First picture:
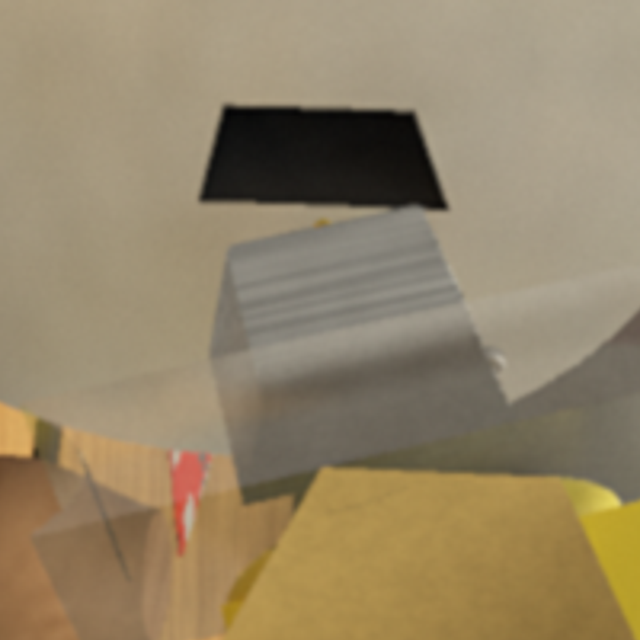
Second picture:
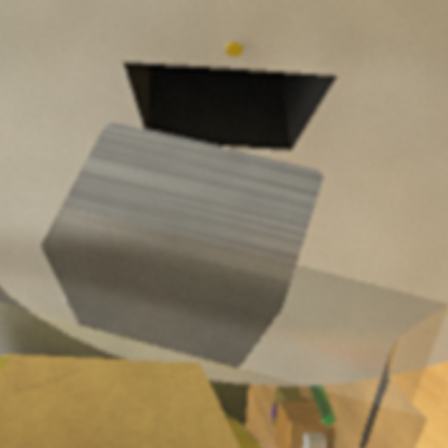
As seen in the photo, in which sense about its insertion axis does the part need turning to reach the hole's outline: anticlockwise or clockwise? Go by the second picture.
clockwise
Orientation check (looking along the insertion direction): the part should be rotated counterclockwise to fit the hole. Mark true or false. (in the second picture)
False
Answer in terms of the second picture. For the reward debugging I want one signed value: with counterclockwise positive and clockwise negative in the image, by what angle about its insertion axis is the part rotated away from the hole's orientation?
3°
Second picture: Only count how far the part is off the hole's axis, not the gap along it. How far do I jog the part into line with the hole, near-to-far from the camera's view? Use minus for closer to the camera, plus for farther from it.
+1 mm
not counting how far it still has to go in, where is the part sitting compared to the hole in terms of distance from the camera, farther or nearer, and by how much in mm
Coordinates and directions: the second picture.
nearer, 1 mm
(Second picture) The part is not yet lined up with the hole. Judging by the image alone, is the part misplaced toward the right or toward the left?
Toward the left
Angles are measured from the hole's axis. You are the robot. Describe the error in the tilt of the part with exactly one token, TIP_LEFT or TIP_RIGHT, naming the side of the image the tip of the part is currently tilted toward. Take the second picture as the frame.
TIP_RIGHT
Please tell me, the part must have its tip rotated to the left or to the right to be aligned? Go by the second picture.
To the left.
